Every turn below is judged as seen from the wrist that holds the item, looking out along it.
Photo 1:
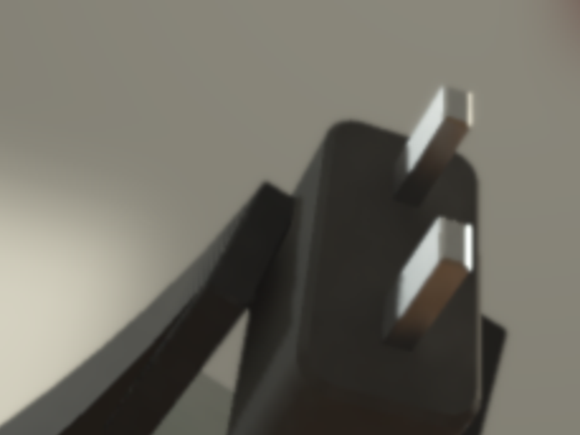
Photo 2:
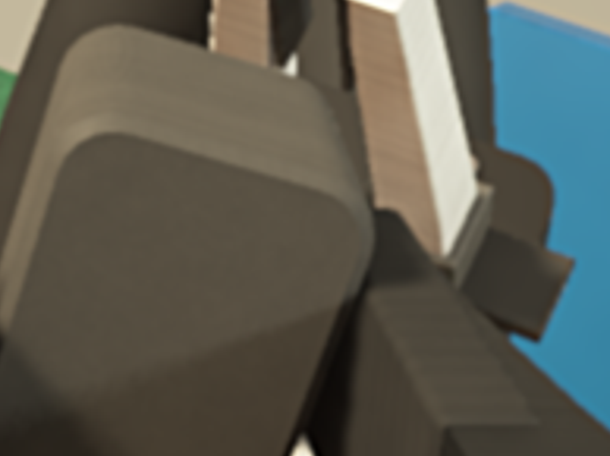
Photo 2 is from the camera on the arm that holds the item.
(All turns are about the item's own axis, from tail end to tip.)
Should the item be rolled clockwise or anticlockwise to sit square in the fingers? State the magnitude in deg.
Anticlockwise, 15 degrees

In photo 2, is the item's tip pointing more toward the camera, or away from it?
Away
